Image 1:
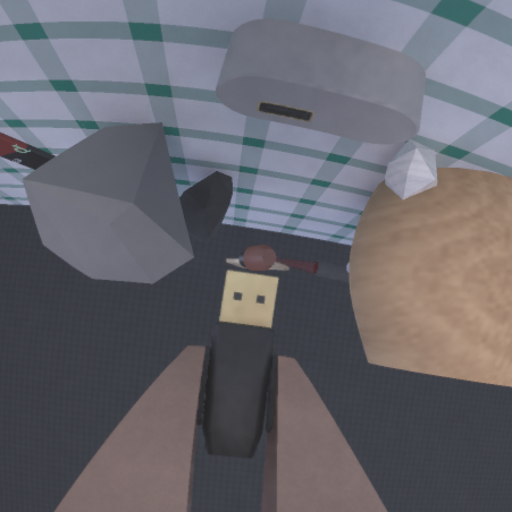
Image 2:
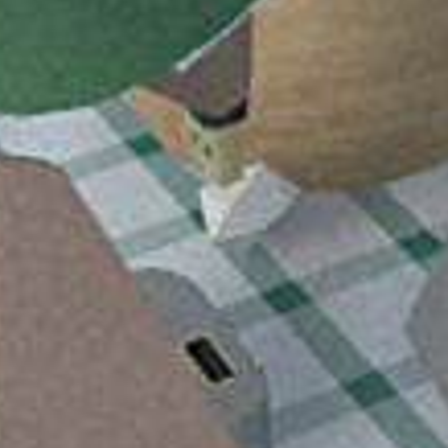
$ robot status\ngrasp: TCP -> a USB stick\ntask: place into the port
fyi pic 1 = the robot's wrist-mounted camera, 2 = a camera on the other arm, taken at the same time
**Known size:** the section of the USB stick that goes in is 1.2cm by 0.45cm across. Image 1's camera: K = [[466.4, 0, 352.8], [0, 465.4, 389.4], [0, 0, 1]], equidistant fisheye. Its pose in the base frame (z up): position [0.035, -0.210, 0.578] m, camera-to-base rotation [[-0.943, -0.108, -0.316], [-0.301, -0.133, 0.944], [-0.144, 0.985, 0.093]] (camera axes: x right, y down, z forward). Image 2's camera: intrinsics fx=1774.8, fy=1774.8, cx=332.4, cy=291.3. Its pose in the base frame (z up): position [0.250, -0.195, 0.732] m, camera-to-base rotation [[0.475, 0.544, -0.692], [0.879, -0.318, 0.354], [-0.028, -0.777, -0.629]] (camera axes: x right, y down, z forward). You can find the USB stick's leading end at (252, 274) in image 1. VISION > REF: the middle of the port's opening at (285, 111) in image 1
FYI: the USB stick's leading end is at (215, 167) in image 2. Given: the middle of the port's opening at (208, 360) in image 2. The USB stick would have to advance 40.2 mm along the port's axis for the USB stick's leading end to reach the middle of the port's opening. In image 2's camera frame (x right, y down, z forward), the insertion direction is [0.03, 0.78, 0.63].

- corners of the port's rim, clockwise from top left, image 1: (260, 101), (313, 112), (308, 121), (258, 110)
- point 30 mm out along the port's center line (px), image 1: (262, 228)
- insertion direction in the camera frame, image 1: [0.14, -0.99, -0.09]
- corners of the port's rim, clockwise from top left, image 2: (180, 345), (206, 335), (236, 375), (210, 385)
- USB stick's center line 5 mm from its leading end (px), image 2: (213, 142)
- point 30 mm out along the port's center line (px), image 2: (195, 225)
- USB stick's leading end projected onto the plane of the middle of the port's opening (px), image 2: (231, 352)
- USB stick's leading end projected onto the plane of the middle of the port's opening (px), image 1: (281, 119)
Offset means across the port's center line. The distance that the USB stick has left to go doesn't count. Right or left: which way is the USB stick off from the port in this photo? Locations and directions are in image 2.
It's off to the right.
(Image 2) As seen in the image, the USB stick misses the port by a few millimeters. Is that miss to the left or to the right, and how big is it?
To the right, 4 mm
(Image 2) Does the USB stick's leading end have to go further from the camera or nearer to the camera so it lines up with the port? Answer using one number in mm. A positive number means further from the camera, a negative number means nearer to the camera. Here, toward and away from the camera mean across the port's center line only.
-2
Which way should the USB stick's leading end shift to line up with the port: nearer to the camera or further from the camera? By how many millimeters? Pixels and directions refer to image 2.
2 mm nearer
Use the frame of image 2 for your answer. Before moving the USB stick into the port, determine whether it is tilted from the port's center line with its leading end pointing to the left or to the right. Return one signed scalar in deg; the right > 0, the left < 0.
0
